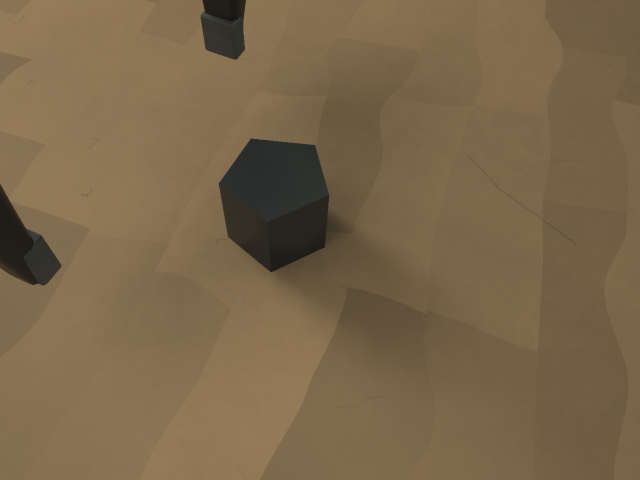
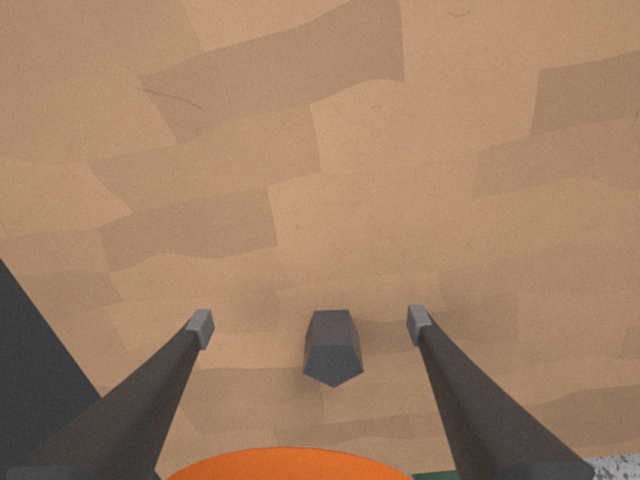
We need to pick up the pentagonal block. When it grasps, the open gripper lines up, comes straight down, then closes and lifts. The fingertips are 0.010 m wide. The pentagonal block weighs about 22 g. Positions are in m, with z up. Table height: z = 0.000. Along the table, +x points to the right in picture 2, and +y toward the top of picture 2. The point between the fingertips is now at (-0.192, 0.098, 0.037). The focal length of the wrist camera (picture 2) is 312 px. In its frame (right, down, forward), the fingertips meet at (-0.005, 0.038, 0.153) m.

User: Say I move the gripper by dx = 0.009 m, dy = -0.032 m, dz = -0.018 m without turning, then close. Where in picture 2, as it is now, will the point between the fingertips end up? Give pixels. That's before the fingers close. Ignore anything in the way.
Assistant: (326, 340)

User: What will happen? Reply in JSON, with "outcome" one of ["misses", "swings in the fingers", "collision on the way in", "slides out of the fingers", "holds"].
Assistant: {"outcome": "holds"}

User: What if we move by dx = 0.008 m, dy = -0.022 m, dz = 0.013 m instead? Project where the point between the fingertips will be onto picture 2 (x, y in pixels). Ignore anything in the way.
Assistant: (326, 370)

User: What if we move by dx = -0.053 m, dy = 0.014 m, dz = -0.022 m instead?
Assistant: (212, 268)

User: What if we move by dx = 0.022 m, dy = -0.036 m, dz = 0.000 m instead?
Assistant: (351, 369)

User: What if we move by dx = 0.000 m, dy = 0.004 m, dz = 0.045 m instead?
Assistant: (303, 392)

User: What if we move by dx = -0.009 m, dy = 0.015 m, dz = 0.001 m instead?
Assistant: (290, 293)

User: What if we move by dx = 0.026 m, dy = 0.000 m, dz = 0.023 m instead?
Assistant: (368, 354)

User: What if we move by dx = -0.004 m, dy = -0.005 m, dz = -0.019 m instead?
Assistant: (304, 301)

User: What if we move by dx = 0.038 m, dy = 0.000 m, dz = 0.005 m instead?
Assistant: (387, 324)
